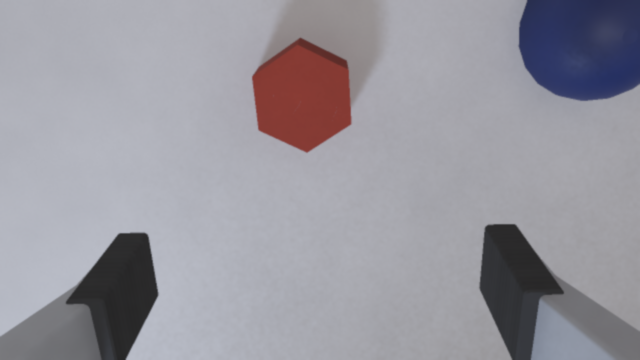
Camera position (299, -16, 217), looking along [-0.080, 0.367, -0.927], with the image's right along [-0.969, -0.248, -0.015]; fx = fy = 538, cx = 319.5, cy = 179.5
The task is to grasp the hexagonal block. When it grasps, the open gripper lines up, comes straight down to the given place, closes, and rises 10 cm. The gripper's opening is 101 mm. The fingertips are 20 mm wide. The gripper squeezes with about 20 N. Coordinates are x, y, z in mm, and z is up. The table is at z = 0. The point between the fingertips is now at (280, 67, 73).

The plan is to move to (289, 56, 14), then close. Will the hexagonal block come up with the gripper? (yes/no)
no

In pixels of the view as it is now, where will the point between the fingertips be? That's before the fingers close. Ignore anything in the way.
(305, 157)

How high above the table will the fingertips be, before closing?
14 mm
